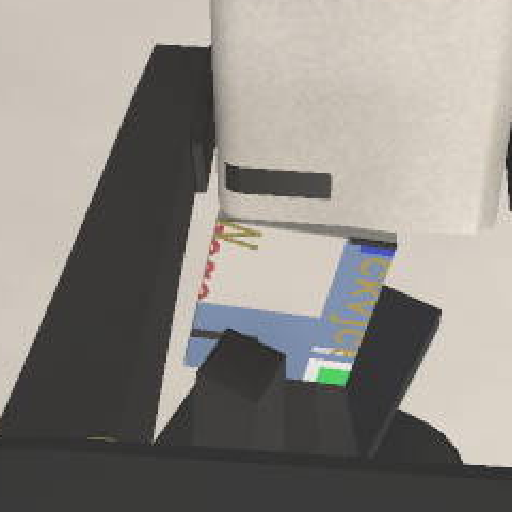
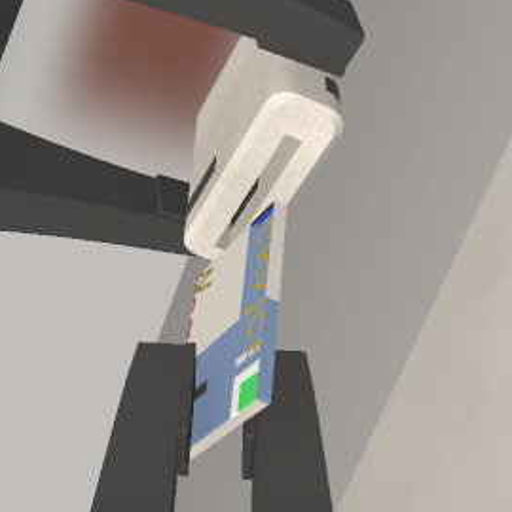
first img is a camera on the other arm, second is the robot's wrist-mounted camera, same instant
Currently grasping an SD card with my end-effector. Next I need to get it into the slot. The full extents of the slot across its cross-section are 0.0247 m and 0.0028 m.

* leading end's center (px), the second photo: (239, 243)
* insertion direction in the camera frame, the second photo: [0.05, -0.64, 0.77]
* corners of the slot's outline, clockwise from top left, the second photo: (285, 134), (302, 141), (229, 252), (213, 246)
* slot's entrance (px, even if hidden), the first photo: (349, 195)
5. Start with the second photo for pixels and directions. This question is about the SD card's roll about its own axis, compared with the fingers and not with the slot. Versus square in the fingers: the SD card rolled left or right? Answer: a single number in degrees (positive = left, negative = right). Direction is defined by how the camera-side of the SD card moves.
-27
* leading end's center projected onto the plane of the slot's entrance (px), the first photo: (309, 194)
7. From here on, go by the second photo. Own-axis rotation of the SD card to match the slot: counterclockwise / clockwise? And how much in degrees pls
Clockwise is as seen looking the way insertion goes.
5° counterclockwise
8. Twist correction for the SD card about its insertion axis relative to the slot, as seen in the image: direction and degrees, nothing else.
counterclockwise 5°
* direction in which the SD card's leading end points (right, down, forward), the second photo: [0.12, -0.76, 0.64]
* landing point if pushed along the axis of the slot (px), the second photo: (240, 218)
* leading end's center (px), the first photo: (309, 225)
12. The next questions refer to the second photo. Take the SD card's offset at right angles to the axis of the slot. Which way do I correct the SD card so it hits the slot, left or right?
right
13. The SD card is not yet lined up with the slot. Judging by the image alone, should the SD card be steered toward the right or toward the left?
Toward the right
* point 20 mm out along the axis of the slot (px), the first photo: (344, 299)
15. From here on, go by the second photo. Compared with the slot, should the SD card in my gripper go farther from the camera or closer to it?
It should go closer to the camera.
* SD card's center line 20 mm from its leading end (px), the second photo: (225, 356)
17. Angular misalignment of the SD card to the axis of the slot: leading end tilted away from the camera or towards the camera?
towards
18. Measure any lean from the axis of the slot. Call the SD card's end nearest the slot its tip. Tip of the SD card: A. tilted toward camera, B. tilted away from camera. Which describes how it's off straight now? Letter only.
A
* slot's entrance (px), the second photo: (255, 196)
